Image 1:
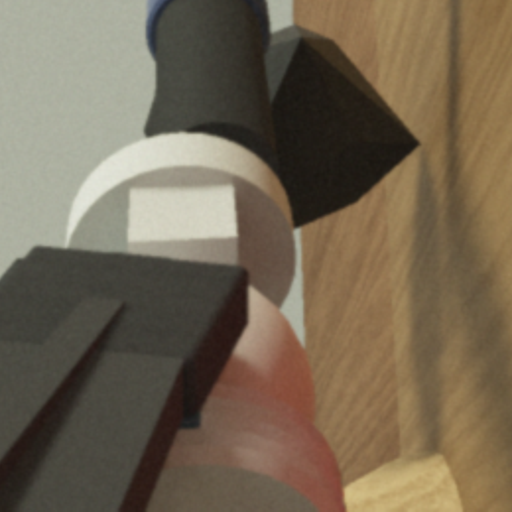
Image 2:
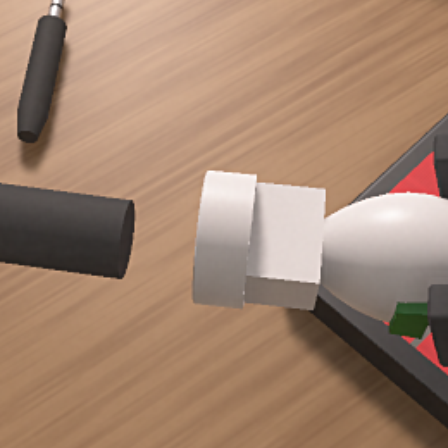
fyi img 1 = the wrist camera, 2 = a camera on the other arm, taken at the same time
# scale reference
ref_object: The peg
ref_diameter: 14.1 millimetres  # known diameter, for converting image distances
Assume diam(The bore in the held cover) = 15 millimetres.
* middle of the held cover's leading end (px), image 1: (182, 228)
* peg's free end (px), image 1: (216, 176)
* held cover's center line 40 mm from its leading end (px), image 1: (185, 435)
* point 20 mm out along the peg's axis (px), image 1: (221, 260)
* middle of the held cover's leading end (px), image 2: (200, 236)
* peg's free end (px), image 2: (126, 239)
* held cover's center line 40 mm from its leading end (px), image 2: (437, 262)
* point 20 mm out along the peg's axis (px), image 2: (239, 255)
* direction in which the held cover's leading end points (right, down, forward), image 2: [-0.99, -0.11, 0.08]
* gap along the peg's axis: 13 mm
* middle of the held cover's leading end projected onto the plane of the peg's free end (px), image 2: (125, 226)
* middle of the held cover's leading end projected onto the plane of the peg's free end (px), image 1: (181, 174)

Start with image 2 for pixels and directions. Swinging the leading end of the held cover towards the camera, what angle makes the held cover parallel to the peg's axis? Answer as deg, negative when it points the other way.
-1

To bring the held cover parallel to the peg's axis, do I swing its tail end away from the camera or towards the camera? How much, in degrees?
towards, 1°

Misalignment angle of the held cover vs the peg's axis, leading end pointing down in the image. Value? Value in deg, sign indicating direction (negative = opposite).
+2

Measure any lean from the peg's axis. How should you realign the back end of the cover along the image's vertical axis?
Tilt it down

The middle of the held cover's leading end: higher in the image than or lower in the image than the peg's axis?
higher

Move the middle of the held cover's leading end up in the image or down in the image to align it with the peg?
down

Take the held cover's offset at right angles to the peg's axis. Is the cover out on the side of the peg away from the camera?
No
